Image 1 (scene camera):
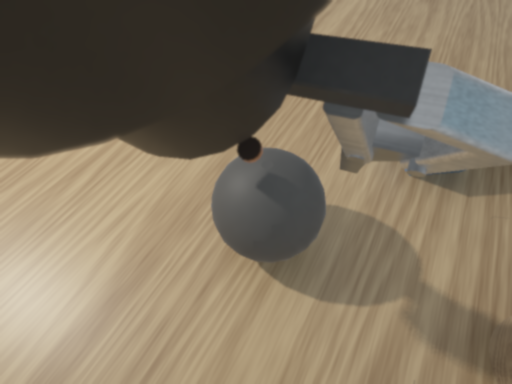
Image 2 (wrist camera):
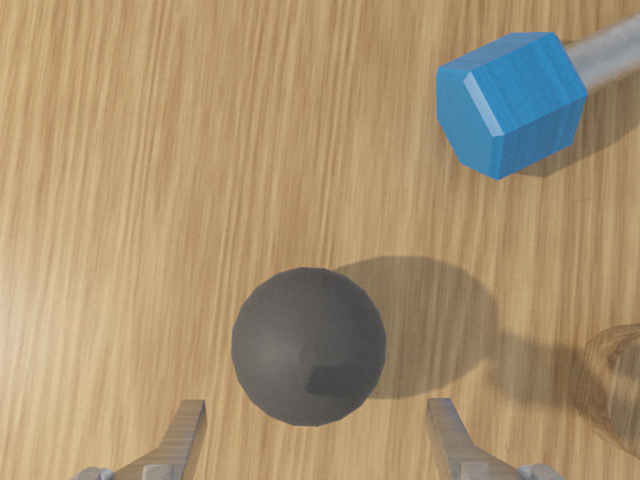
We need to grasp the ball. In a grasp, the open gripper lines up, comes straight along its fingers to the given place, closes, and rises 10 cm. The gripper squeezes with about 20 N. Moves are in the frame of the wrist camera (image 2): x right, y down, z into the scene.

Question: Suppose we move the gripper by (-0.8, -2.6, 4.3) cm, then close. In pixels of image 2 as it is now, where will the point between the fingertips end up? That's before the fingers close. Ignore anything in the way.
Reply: (294, 299)

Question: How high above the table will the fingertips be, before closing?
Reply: 4.8 cm

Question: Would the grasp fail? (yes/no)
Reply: yes

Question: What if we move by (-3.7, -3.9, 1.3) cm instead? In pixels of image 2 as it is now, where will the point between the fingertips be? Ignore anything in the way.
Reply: (198, 271)

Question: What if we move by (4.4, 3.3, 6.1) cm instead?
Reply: (425, 441)

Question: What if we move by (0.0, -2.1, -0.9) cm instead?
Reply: (316, 344)
